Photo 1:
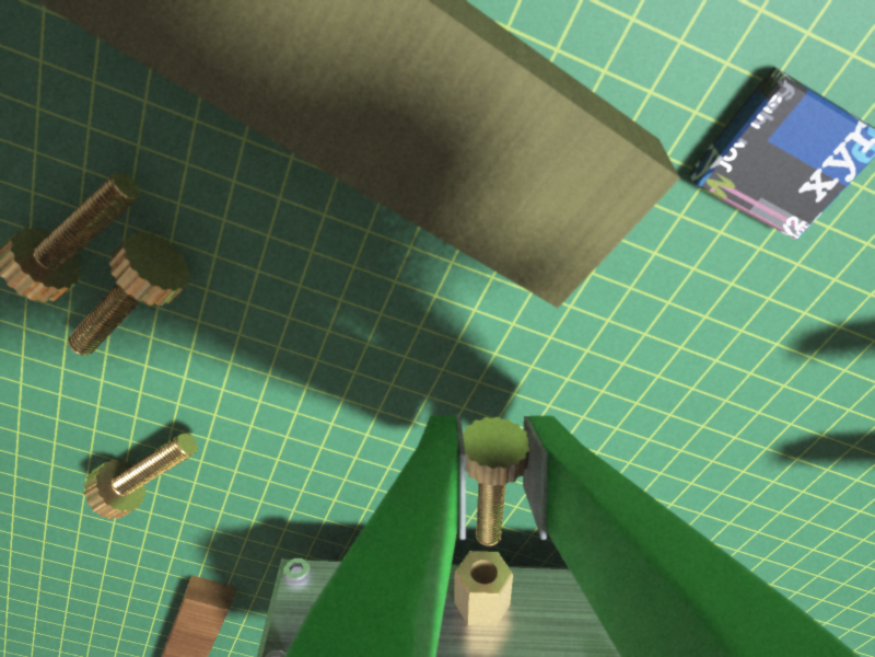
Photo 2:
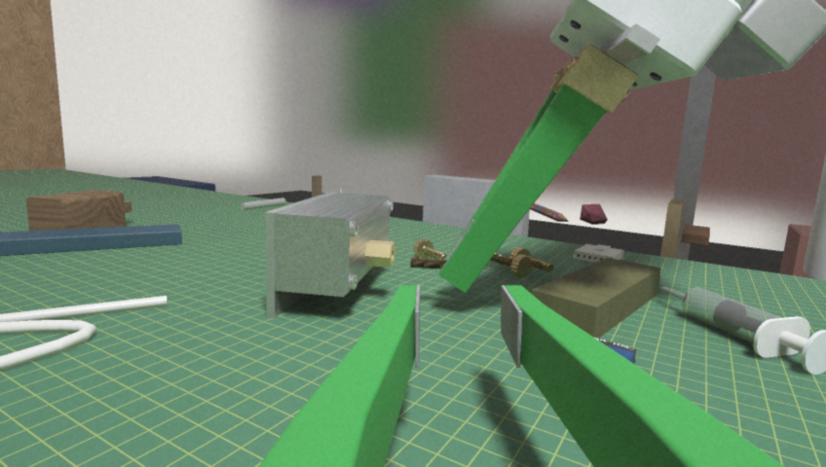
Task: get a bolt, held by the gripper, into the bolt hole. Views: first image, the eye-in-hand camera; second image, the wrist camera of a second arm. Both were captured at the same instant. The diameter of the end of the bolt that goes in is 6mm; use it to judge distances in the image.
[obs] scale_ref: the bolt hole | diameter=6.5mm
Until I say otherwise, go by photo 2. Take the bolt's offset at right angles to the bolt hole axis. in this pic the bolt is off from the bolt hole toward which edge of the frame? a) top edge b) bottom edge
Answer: b
